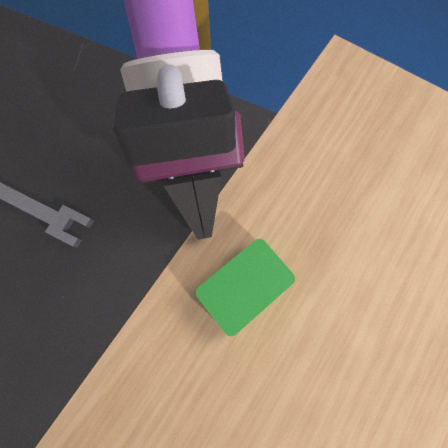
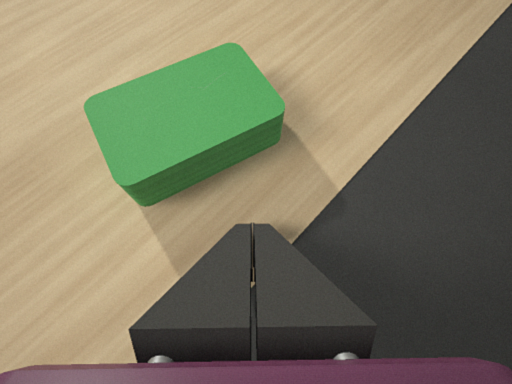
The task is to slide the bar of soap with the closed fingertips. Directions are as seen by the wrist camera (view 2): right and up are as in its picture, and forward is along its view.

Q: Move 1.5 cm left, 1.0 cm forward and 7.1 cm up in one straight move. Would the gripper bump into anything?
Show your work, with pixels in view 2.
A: Path of the gripper's tip: [252, 233] to [220, 78]
Height above the table: 0.6 cm to 2.5 cm
After 3.4 cm, a finger hits the bar of soap at [220, 147].
Answer: Yes

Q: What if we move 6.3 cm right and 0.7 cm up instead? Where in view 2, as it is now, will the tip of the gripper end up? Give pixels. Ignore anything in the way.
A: [399, 217]

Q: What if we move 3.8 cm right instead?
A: [341, 233]
